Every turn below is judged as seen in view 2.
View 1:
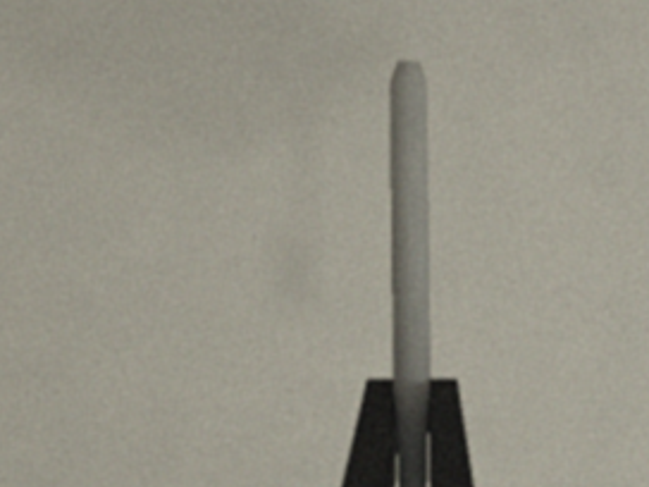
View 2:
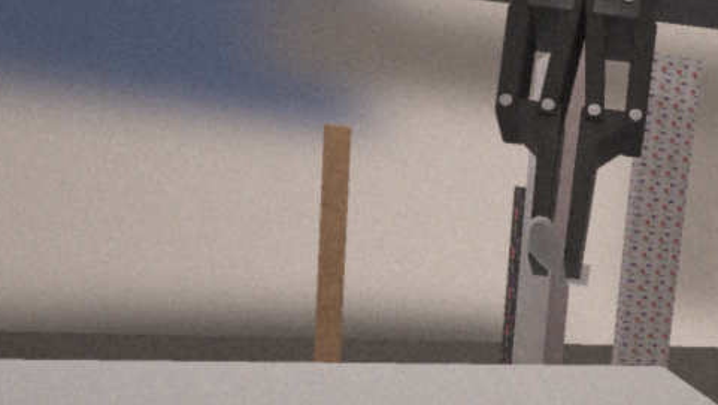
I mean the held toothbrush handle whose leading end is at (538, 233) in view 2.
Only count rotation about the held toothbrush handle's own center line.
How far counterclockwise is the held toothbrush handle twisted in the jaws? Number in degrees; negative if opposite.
-4
